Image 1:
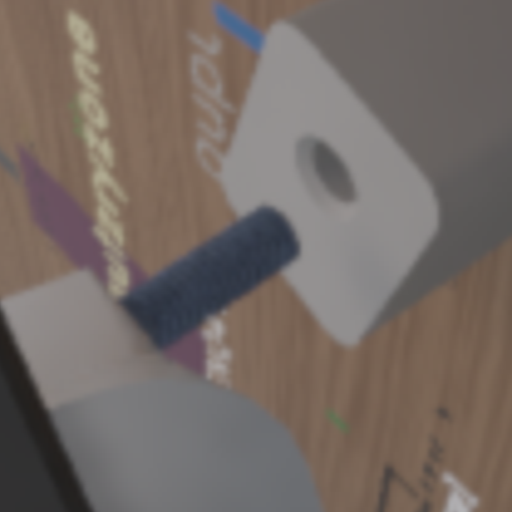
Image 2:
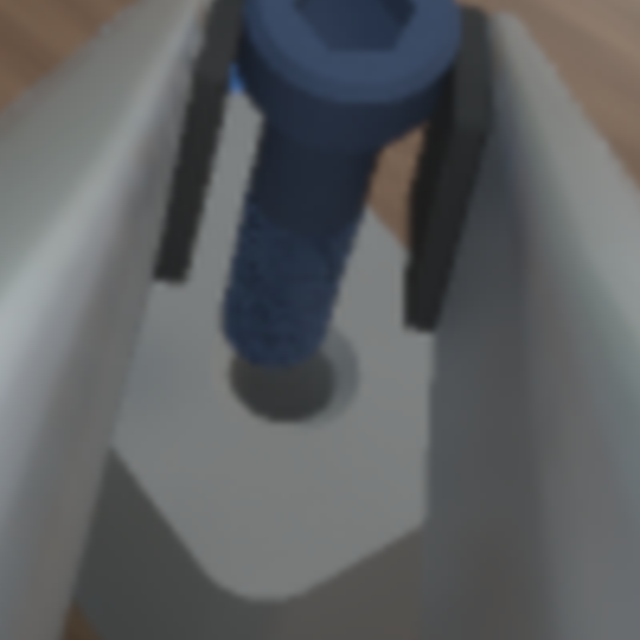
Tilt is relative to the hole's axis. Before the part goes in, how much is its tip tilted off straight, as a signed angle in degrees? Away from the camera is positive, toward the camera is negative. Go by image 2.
+5°
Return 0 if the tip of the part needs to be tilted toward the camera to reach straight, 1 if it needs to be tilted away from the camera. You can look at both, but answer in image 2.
0
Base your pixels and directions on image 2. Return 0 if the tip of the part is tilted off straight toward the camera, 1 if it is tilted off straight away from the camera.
1
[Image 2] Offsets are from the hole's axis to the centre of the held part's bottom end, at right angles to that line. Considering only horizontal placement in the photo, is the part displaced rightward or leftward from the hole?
It's displaced leftward.
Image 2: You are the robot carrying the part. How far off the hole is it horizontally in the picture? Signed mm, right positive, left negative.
-2 mm
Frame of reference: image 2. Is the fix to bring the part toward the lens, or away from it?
Away from the lens, 3 mm.
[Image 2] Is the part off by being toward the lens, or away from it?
Toward the lens, 3 mm.
